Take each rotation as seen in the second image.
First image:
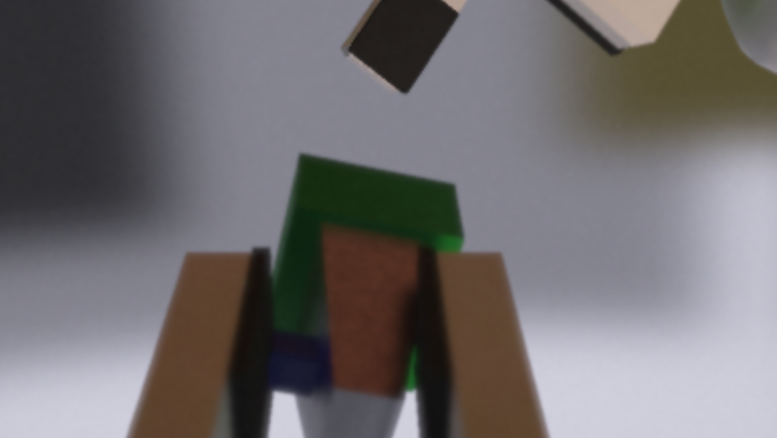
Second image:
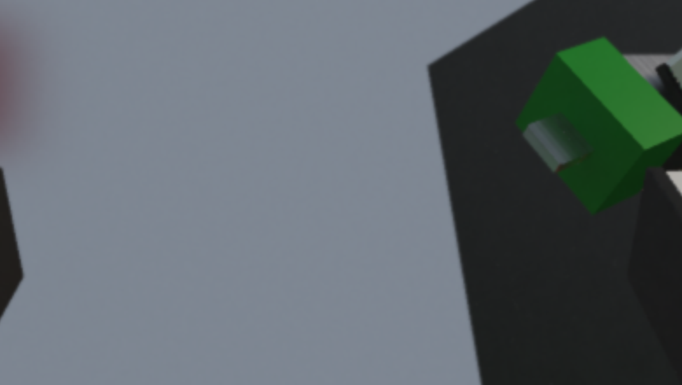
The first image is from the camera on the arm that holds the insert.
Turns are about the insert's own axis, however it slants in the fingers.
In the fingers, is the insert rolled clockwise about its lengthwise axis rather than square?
no
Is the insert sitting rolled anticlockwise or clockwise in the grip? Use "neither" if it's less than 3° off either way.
anticlockwise
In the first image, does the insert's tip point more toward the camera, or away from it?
away
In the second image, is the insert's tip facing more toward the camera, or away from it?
toward
